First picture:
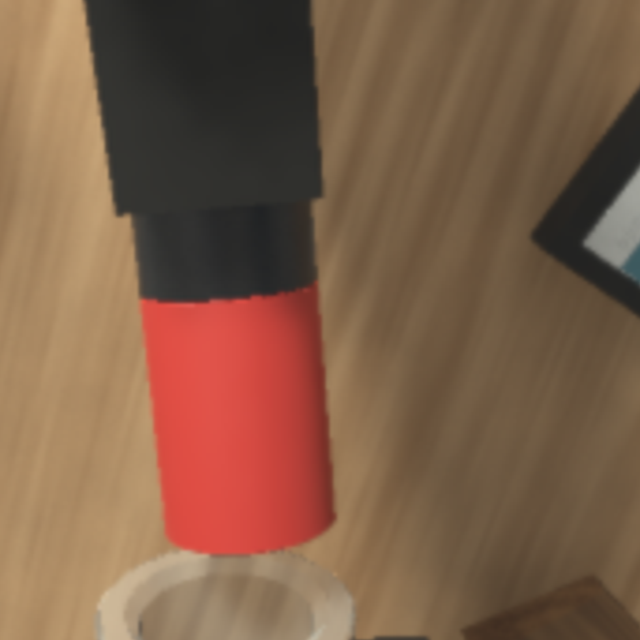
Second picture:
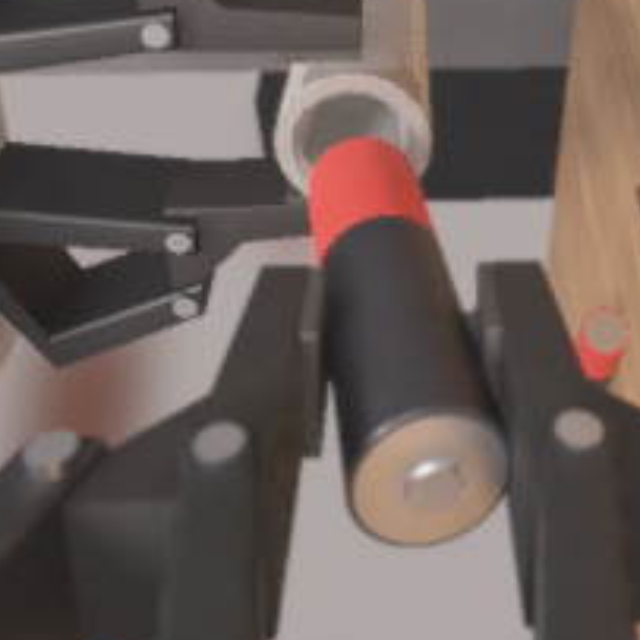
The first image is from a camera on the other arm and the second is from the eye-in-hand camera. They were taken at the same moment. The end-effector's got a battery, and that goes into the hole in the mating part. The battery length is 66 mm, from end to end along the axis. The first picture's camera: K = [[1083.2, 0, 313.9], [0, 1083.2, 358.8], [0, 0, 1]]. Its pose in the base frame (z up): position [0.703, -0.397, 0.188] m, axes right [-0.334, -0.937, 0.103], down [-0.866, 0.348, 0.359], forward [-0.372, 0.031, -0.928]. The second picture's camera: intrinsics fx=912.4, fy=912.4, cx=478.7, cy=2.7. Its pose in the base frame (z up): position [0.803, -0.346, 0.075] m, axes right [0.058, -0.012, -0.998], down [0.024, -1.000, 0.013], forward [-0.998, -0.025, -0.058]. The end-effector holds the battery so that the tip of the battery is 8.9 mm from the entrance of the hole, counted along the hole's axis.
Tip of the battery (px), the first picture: (251, 525)
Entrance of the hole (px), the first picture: (227, 607)
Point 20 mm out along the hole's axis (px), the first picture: (226, 438)
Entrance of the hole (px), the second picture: (353, 144)
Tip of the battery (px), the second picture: (361, 185)
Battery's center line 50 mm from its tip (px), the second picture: (409, 384)
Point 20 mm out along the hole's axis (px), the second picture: (347, 210)
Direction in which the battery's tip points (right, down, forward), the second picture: [-0.23, -0.30, 0.93]
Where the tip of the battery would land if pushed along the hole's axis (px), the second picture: (364, 157)
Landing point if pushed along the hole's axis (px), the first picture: (251, 597)
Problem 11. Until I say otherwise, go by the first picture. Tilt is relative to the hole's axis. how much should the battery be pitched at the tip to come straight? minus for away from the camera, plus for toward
-9°
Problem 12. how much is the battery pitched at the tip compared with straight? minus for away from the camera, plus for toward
+9°
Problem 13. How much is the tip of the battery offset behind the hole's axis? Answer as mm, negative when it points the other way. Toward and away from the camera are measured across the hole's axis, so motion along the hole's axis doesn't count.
1.9
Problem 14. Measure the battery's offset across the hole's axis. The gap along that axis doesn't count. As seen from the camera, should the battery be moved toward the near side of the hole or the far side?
near
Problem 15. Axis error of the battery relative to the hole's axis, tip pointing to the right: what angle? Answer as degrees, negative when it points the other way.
5
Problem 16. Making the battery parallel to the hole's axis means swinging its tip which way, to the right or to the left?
Left
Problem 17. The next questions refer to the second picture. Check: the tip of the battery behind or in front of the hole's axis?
Behind
